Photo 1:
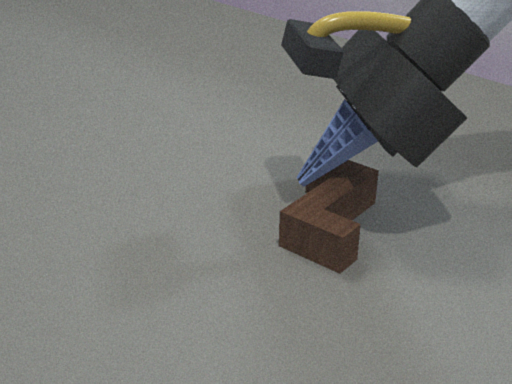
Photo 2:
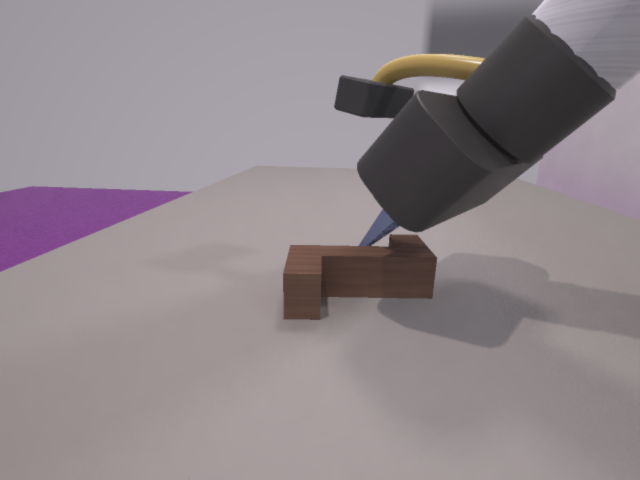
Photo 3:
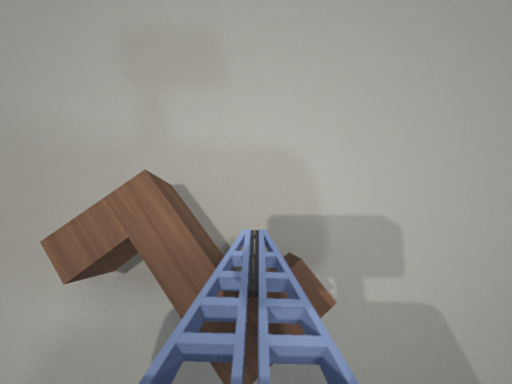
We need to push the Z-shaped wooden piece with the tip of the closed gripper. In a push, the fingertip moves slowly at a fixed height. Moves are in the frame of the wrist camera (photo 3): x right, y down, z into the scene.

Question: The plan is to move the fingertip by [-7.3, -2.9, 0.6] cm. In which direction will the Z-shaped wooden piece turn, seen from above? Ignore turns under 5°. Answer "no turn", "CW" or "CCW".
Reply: CCW

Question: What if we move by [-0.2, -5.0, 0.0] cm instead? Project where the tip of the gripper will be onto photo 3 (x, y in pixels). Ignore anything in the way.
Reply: [250, 138]

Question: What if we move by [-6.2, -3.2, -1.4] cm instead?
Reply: [118, 168]

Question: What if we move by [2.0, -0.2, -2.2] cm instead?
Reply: [301, 238]

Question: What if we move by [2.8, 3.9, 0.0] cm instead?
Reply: [307, 306]

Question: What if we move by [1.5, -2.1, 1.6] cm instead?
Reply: [278, 193]

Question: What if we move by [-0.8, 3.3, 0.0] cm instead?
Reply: [239, 295]
